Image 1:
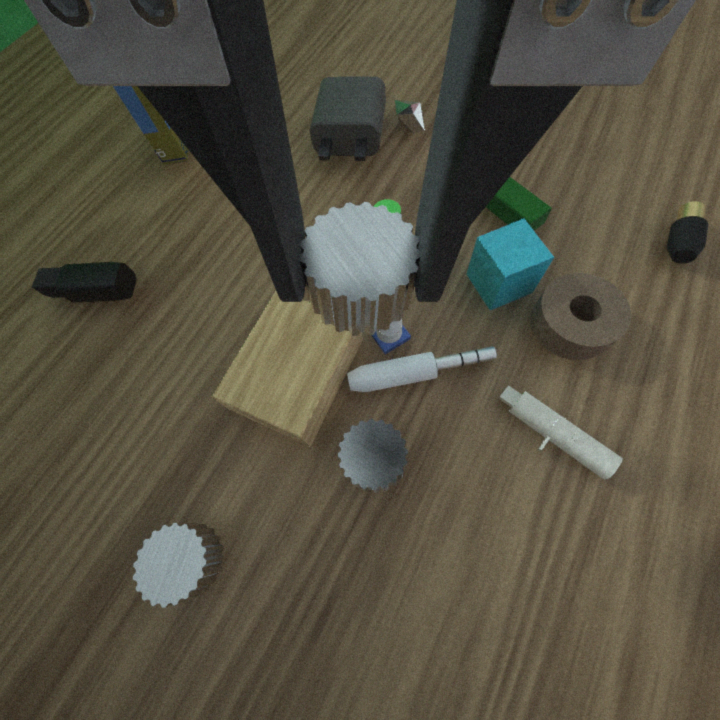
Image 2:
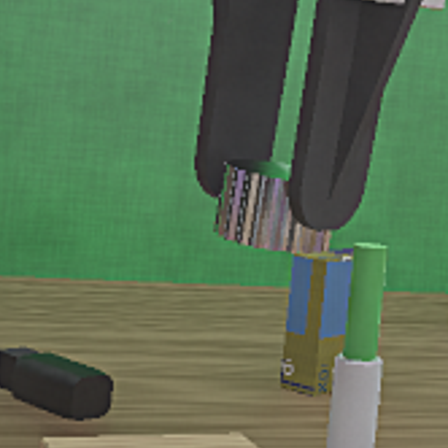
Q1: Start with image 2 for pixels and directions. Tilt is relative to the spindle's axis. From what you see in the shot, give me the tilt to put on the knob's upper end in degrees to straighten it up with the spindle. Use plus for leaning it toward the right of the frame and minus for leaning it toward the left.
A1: -3°
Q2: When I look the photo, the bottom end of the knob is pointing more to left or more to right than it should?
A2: left
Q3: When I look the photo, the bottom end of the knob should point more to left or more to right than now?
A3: right
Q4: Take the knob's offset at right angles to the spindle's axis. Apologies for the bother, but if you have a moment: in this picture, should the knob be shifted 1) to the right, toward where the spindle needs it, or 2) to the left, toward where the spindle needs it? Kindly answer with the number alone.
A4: 1
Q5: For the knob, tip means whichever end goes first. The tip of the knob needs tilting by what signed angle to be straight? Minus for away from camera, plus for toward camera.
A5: +3°
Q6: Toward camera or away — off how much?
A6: 16.5 mm toward the camera.
